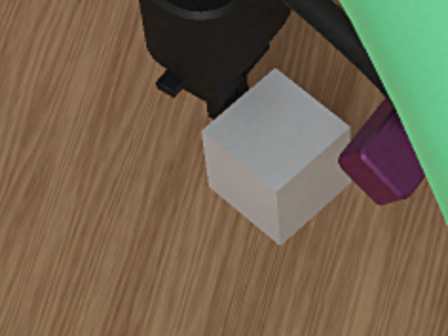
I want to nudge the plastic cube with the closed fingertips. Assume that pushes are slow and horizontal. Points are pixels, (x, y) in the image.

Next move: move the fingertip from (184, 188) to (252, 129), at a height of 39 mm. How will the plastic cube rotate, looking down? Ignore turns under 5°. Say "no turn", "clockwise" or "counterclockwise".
clockwise
